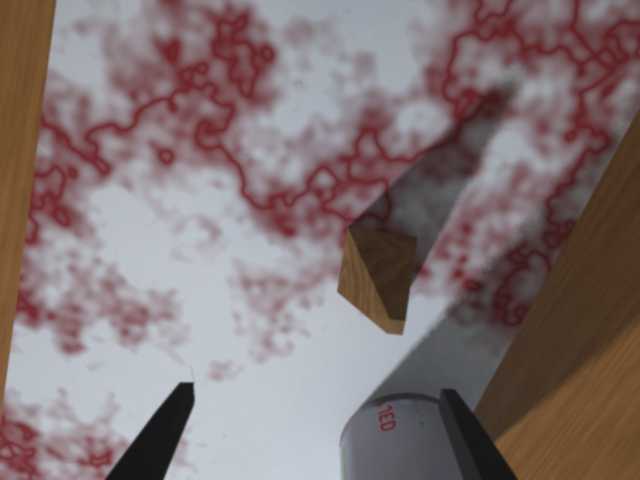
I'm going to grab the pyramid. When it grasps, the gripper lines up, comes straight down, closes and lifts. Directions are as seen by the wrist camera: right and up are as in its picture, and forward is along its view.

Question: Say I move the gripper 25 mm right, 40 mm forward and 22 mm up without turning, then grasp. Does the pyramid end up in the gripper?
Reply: Yes
